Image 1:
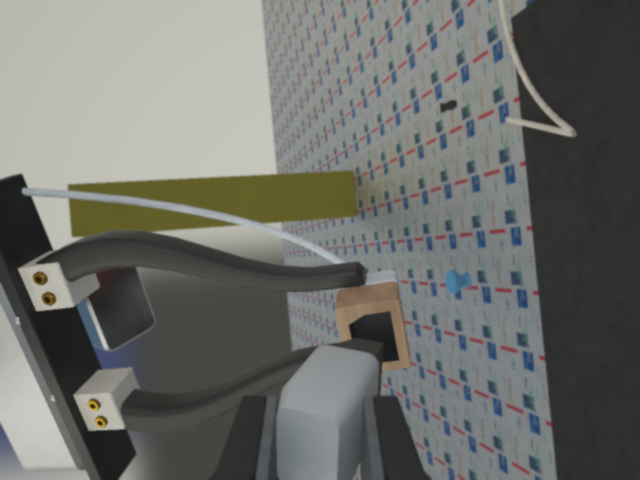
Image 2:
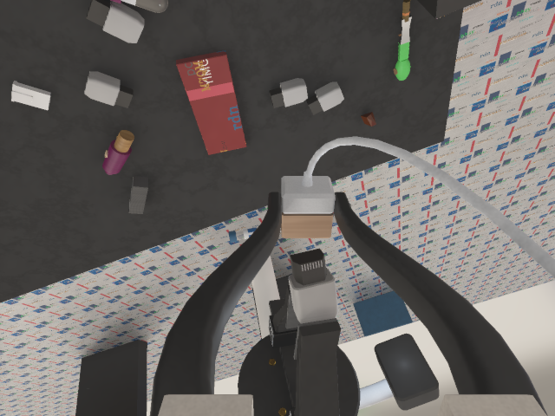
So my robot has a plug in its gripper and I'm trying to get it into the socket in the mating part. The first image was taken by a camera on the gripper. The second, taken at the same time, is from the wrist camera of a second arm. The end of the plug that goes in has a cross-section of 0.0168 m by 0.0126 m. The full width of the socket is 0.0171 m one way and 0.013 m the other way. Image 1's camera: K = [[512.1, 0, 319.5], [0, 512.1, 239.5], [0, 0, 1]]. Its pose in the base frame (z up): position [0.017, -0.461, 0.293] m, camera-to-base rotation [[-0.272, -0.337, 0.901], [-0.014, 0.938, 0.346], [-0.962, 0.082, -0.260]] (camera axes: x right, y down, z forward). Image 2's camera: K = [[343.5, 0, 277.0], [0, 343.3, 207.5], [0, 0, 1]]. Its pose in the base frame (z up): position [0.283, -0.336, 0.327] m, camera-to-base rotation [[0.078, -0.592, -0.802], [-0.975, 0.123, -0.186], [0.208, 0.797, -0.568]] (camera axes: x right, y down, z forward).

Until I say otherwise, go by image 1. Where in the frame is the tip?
(359, 366)
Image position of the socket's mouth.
(373, 339)
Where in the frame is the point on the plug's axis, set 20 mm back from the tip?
(335, 405)
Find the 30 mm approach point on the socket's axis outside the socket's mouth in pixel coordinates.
(375, 403)
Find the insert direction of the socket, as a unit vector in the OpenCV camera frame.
[0.08, -0.34, 0.94]
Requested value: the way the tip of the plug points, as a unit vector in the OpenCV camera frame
[0.35, -0.23, 0.91]
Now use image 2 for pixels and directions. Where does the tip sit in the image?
(308, 256)
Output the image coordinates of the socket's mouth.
(304, 226)
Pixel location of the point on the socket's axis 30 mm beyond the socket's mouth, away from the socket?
(302, 270)
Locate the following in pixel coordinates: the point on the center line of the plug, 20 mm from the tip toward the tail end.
(312, 289)
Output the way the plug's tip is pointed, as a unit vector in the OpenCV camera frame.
[-0.15, -0.93, -0.32]
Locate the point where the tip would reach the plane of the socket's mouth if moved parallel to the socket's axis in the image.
(309, 230)
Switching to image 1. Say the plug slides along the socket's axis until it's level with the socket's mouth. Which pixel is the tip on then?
(360, 335)
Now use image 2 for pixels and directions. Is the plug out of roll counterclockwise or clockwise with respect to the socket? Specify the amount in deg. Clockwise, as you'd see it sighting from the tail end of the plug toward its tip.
12° clockwise
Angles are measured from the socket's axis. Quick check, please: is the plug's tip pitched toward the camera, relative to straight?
No
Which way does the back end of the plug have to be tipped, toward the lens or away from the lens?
Away from the lens
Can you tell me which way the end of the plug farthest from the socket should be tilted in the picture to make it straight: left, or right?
Left
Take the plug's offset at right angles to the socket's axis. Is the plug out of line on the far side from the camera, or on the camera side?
On the camera side, 3 mm.
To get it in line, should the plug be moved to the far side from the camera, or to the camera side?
To the far side from the camera, 3 mm.
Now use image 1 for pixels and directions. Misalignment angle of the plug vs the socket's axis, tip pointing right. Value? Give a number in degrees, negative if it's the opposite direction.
16
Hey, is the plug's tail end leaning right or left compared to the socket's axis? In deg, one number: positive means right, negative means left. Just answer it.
-16
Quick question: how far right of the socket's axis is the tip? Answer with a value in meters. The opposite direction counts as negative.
-0.004
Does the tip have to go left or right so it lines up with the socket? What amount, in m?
0.004 m right
